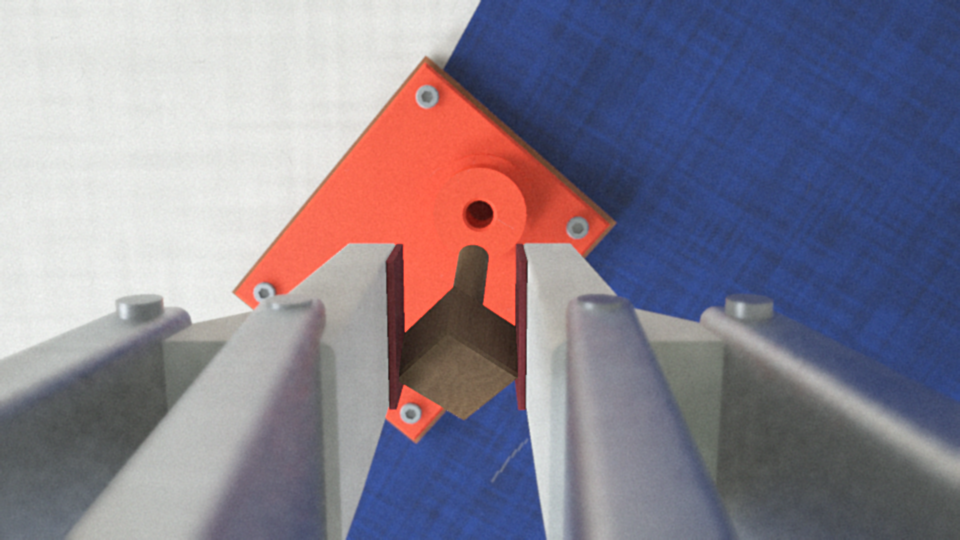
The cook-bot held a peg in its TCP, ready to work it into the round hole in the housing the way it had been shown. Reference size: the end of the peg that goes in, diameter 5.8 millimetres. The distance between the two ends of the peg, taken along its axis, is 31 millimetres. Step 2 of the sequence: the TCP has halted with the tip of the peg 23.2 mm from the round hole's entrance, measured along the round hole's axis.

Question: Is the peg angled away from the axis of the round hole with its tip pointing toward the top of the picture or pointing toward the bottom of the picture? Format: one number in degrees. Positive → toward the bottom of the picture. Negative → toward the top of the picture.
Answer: -27
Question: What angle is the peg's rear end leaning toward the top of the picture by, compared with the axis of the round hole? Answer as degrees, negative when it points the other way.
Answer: -27
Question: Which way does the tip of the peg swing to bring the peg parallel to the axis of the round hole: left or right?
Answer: left
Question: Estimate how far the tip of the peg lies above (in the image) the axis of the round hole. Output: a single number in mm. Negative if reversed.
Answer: -4.9
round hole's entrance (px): (479,214)
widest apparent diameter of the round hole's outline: 29 px
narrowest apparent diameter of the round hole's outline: 29 px
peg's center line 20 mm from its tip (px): (462,330)
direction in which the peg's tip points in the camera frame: [0.08, -0.62, 0.78]
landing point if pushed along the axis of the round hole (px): (478,237)
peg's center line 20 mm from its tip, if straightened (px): (467,278)
